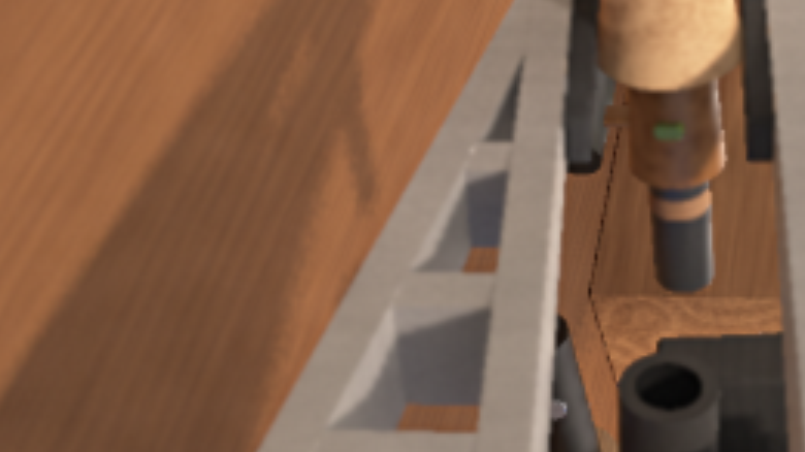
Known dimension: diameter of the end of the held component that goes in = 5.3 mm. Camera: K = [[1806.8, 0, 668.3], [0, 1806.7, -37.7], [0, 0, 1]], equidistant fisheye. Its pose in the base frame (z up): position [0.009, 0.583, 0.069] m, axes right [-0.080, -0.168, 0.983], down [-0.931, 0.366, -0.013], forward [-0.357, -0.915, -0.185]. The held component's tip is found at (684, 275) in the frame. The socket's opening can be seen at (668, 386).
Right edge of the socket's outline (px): (703, 387)
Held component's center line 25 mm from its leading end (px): (668, 36)
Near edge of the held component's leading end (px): (684, 294)
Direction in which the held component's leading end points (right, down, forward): [0.06, 0.88, 0.47]
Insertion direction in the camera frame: [-0.02, 0.85, 0.52]
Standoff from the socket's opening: 4.2 mm
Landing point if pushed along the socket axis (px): (683, 309)
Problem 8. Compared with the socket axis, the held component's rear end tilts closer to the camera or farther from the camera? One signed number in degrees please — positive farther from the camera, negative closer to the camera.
3
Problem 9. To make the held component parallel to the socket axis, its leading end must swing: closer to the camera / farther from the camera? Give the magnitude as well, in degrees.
Farther, 3°
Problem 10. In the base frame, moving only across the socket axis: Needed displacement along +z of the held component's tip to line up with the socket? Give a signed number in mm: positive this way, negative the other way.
0.2
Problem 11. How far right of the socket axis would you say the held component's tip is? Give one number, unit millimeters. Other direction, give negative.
1.1
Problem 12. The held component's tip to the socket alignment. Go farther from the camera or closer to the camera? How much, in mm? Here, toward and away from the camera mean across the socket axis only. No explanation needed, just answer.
Closer, 10.0 mm
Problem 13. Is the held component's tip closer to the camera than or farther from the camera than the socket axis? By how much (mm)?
Farther, 10.0 mm
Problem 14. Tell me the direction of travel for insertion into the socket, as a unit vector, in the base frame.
[-0.98, -0.16, -0.12]
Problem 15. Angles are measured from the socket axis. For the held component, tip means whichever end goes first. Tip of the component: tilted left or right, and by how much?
Right by 4°
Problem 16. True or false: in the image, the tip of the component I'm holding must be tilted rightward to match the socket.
False
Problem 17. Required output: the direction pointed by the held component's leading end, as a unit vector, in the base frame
[-0.99, -0.12, -0.04]
